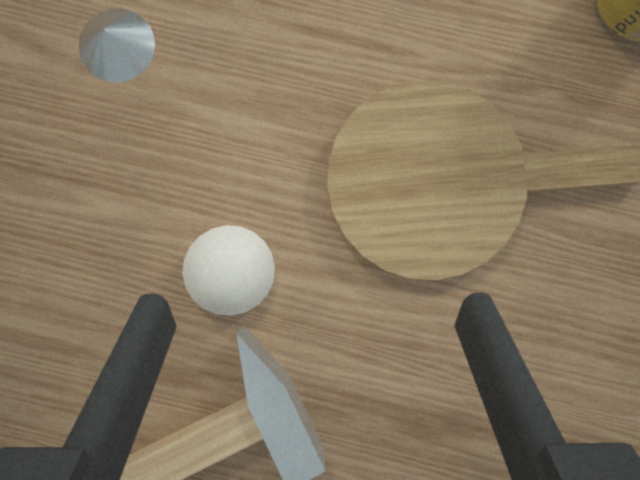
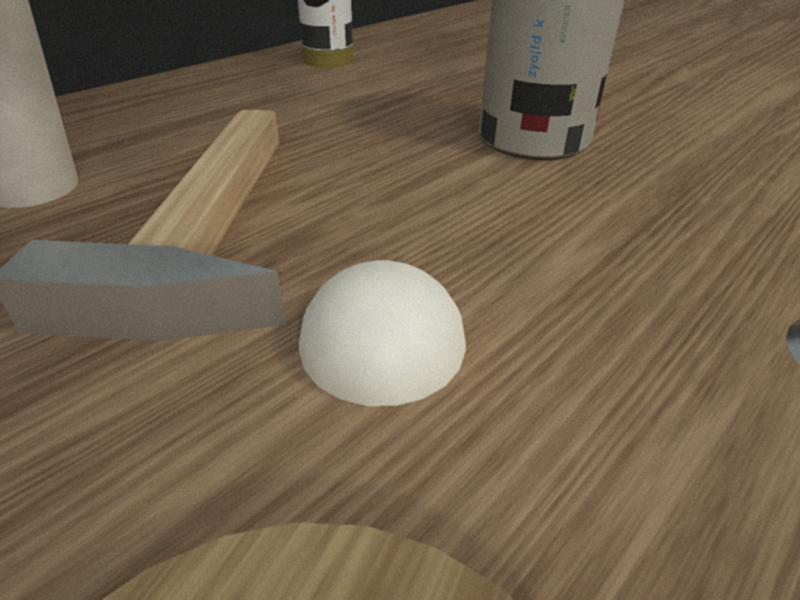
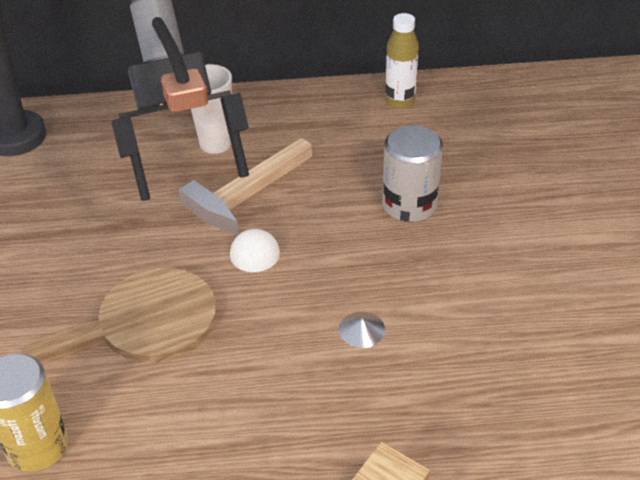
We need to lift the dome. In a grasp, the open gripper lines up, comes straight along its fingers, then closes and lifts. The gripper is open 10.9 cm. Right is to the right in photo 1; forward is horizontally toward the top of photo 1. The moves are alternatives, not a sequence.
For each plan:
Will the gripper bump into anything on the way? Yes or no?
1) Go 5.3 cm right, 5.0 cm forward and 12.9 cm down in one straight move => Yes
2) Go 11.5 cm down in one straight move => Yes
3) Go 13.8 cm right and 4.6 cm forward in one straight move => No
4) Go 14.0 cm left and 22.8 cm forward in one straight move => No
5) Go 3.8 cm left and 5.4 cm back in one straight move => No
